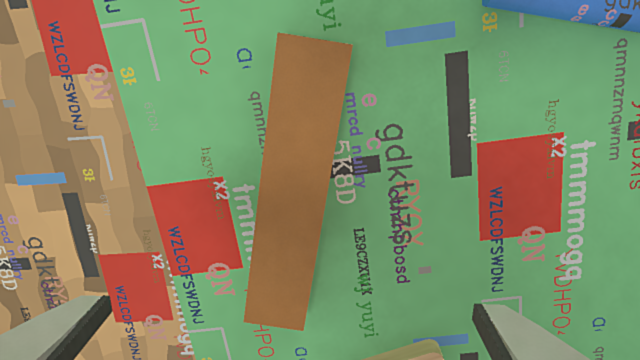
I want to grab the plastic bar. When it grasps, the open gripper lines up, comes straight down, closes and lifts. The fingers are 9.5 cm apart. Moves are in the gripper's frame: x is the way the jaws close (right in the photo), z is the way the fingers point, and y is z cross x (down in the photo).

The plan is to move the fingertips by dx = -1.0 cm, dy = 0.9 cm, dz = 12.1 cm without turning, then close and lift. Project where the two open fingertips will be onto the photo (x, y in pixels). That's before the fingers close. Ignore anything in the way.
(205, 184) and (380, 187)

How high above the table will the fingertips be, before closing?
0.6 cm

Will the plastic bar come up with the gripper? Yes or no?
Yes

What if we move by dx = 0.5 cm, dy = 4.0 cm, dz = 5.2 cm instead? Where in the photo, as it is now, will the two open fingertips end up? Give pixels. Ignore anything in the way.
(200, 310) and (433, 316)

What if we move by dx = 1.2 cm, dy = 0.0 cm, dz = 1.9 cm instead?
(181, 266) and (493, 273)
